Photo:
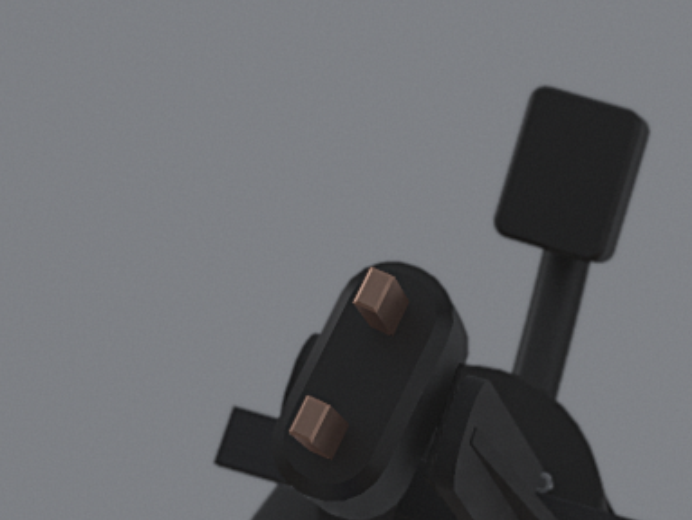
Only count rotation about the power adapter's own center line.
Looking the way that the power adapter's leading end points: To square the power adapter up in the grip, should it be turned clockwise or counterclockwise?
clockwise
